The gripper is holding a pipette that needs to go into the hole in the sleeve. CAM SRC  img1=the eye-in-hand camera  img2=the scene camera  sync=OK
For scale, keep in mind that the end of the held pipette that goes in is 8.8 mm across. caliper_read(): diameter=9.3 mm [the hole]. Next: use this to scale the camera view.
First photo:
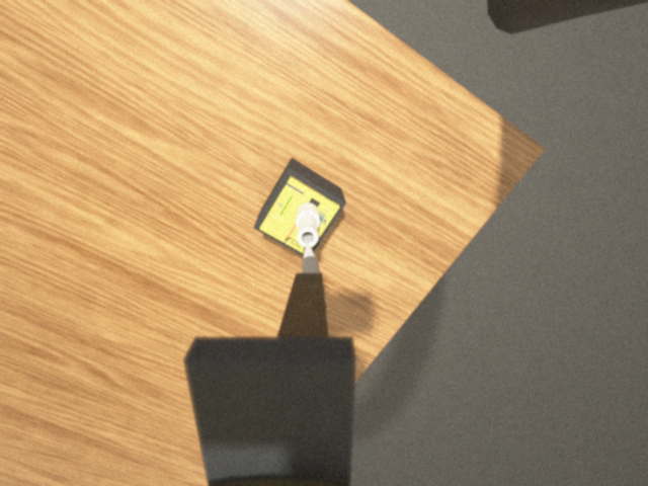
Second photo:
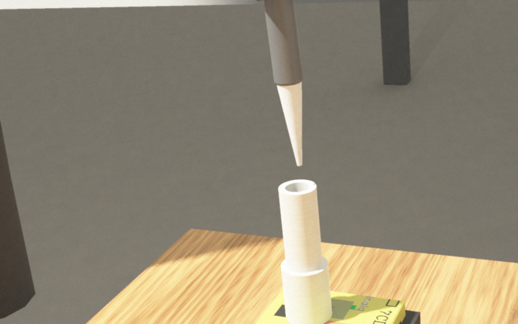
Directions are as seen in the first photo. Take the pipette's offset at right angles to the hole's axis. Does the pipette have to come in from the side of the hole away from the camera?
Yes
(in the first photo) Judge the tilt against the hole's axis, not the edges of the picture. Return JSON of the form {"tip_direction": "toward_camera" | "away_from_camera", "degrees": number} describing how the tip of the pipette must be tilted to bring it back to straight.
{"tip_direction": "toward_camera", "degrees": 2}
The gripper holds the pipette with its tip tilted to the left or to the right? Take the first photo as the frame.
The tip is tilted to the left.
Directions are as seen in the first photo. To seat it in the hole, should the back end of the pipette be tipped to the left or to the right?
left
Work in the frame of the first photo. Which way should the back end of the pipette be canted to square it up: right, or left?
It should be canted left.
